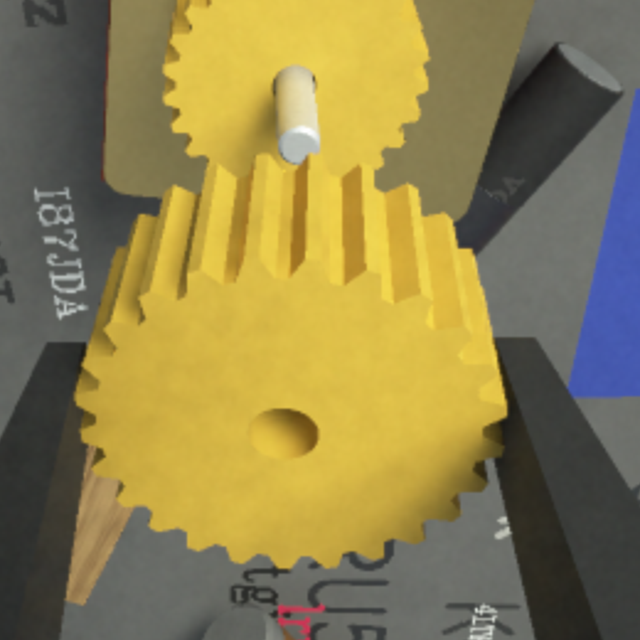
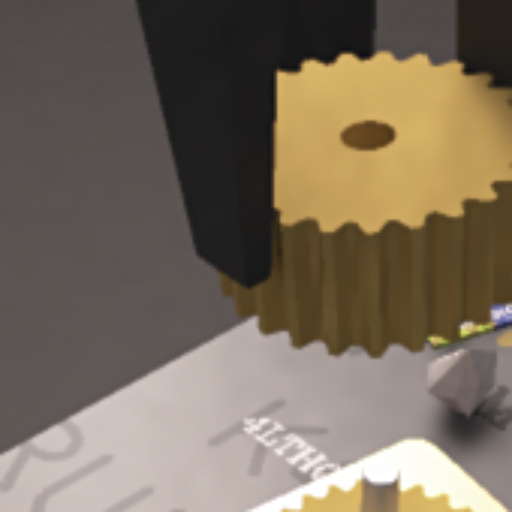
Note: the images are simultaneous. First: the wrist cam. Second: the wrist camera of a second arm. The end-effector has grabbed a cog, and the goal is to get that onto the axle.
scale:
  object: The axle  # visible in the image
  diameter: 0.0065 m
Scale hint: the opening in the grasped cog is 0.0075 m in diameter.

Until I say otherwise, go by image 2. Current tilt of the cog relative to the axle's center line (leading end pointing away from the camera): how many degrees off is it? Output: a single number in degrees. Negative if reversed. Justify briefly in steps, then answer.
Leading end at [372, 257]
20 mm back along its center line: [368, 135]
If it were straight, that would be at [375, 132]
The difference has a component of 3.0 px toward the camera
At about 3.7 px/mm, that's 3.0 / 3.7 = 0.8 mm
Its back end leans asin(0.8 / 20) = 2° that way, so its leading end points away from the camera
=> 2

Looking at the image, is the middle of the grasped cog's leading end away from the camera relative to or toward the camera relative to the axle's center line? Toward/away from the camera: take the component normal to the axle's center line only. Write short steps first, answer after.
Image 2: leading end at [372, 257], axle at [381, 471]
Image 1: leading end at [288, 318], axle at [299, 147]
Let g be the gap along the axis, d the offset away from image 2's camera, and s the offset to the right in image 2
s ≈ -2.3 mm
In image 2 it looks 30.7 mm out along the axis: 0.75 g + 0.67 d = 30.7
In image 1 it looks 20.1 mm out along the axis: 0.48 g - 0.56 d + 0.68 s = 20.1
Solving: g = 42.8 mm, d = -2.0 mm
=> Toward
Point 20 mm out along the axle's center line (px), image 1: [305, 217]
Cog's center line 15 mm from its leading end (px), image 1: [284, 402]
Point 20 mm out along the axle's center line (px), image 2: [384, 375]
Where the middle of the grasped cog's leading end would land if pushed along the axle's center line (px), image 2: [366, 479]
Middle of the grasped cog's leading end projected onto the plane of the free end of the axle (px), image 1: [279, 147]
